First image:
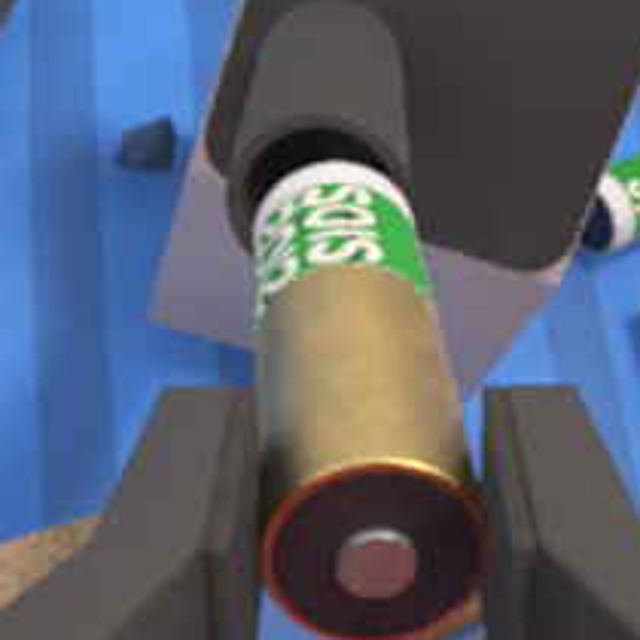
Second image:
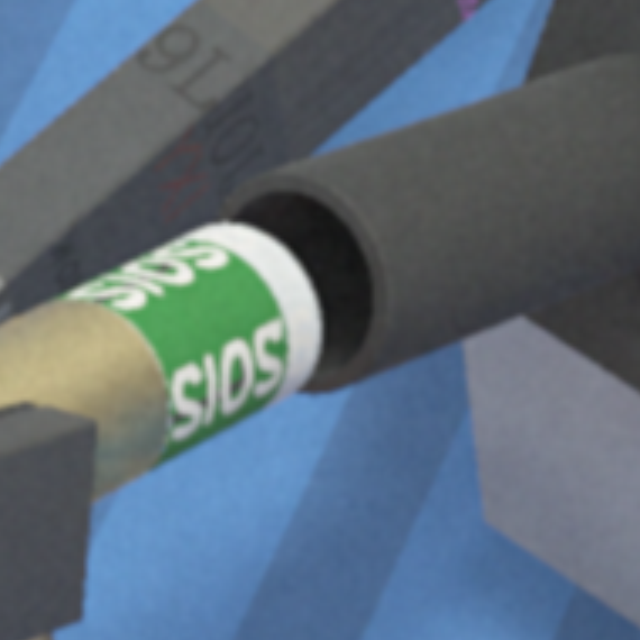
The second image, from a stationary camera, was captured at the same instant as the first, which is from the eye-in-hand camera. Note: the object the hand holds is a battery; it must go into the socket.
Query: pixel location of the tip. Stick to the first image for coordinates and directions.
(333, 236)

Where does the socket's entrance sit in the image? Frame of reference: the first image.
(318, 201)

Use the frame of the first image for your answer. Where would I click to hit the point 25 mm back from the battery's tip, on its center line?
(345, 324)

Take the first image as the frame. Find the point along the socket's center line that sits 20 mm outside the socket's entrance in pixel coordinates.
(314, 256)

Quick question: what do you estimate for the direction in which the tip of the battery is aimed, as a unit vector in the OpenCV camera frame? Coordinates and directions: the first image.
[-0.07, -0.53, 0.85]

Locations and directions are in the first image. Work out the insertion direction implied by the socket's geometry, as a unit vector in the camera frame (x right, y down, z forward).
[0.00, -0.49, 0.87]

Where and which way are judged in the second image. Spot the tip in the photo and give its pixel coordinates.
(241, 314)

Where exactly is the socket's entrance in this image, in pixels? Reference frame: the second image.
(295, 283)

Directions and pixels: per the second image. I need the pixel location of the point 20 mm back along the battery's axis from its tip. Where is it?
(141, 366)

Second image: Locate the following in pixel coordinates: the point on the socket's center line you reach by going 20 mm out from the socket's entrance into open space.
(188, 324)

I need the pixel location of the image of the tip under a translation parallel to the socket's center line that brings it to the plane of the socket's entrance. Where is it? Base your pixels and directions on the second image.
(313, 287)

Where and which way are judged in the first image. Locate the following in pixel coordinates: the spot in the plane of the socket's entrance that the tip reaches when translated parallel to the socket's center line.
(335, 200)

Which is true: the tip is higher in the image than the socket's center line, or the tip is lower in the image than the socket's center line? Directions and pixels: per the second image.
lower

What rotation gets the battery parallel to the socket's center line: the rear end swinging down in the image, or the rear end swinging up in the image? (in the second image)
up

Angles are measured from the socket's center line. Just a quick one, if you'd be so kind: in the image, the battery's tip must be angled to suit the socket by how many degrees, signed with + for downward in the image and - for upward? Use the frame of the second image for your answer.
+4°

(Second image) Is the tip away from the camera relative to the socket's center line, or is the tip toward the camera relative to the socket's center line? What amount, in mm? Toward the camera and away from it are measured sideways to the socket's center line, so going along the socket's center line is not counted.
2.1 mm toward

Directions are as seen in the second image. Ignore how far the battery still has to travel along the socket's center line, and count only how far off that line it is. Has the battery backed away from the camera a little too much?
No

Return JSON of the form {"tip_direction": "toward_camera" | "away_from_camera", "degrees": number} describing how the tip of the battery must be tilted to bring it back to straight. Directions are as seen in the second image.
{"tip_direction": "toward_camera", "degrees": 3}

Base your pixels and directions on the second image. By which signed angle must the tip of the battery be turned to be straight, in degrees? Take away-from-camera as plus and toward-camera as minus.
-3°

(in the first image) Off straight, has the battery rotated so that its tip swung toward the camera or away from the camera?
Toward the camera

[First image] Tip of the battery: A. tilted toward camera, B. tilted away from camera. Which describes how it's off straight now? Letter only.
A

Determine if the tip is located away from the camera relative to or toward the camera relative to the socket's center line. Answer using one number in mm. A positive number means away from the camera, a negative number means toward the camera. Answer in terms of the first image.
-0.3
